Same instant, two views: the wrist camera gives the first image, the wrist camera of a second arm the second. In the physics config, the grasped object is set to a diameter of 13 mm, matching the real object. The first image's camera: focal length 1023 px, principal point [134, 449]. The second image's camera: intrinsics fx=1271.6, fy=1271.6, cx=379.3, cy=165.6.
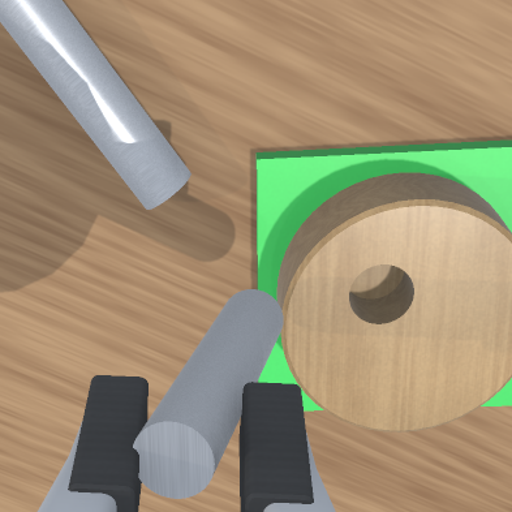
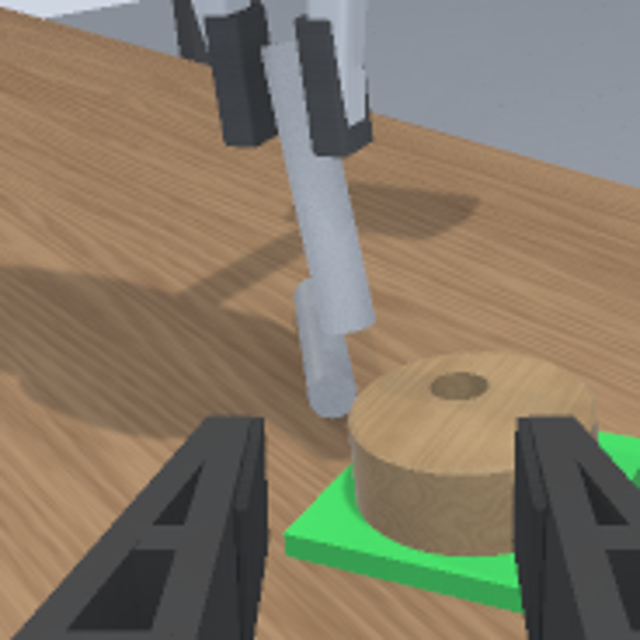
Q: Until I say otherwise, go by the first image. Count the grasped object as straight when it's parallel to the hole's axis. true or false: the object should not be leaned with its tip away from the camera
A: true

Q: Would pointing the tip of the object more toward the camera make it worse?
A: No

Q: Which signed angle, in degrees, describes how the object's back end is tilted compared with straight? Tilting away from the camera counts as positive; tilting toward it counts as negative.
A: -8°

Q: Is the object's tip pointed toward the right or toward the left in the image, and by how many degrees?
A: Toward the right, 10°

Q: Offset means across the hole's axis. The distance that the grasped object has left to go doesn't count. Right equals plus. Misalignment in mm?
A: -28 mm
